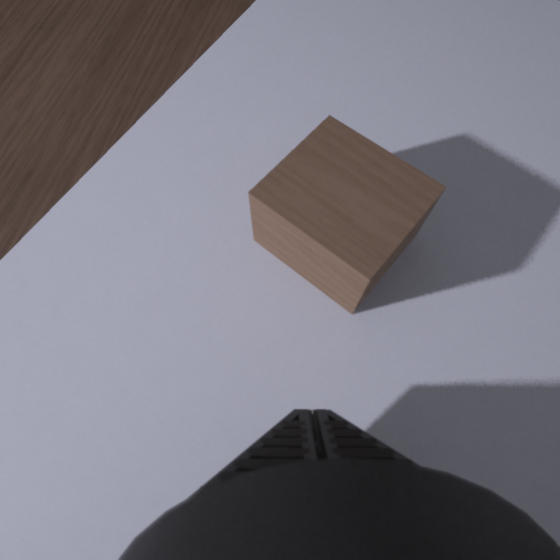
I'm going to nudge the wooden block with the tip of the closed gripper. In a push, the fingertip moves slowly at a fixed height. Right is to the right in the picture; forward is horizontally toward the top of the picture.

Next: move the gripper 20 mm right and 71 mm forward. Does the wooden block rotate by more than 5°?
Yes
